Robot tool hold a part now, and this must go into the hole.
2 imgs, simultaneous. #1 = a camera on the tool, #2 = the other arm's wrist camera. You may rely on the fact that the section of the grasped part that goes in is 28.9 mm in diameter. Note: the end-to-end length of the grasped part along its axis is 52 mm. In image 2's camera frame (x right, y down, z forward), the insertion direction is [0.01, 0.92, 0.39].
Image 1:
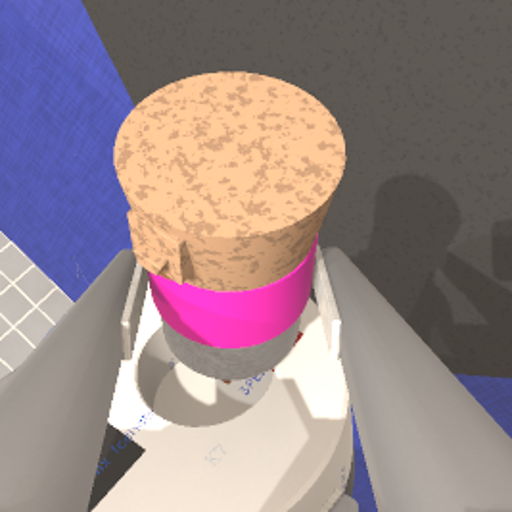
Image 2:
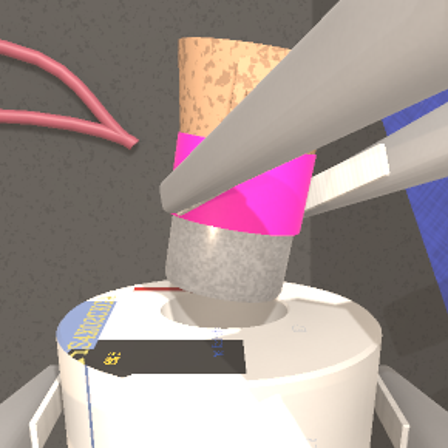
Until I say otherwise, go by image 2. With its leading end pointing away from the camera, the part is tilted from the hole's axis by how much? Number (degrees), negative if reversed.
-2
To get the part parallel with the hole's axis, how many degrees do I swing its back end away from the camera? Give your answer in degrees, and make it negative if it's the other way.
-2
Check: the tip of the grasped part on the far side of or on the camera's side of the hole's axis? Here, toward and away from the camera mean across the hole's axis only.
Far side
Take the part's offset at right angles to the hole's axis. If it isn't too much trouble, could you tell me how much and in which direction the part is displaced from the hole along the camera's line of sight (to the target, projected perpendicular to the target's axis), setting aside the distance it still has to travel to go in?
9.6 mm away from the camera
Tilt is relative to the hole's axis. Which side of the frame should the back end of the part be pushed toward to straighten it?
Left
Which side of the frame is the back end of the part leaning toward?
Right
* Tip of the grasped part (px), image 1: (230, 322)
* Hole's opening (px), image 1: (205, 361)
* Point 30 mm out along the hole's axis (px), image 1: (175, 267)
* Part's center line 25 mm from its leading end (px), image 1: (230, 250)
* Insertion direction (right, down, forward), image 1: [0.16, 0.66, 0.73]
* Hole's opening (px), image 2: (223, 306)
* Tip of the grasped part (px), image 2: (222, 285)
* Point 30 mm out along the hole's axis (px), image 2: (224, 173)
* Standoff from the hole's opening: 2.5 mm
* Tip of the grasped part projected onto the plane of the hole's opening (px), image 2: (222, 295)
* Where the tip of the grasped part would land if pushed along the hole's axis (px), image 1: (232, 329)
